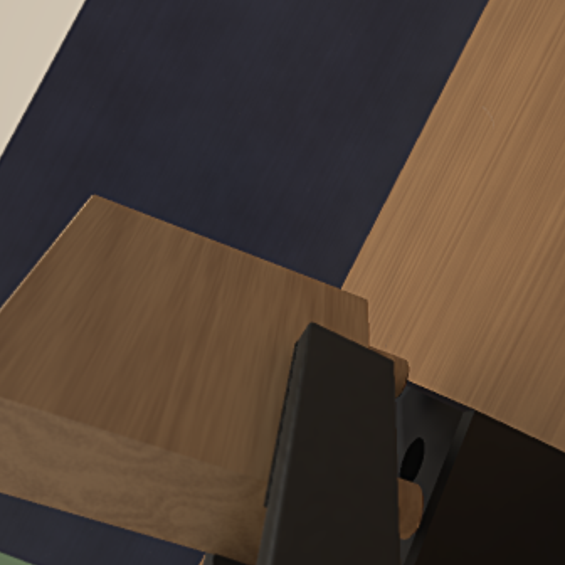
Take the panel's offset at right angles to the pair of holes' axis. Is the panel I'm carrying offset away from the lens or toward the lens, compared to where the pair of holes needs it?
It's offset toward the lens.
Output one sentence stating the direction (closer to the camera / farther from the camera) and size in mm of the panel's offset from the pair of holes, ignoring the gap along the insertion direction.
The panel is 17.7 mm closer to the camera.
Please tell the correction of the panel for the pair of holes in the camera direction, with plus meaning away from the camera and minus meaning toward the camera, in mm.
+17.7 mm
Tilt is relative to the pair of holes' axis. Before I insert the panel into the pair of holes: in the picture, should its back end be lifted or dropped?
Lifted
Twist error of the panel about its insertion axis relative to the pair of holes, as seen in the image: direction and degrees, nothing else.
clockwise 36°
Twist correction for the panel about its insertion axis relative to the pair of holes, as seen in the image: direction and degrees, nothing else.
counterclockwise 36°
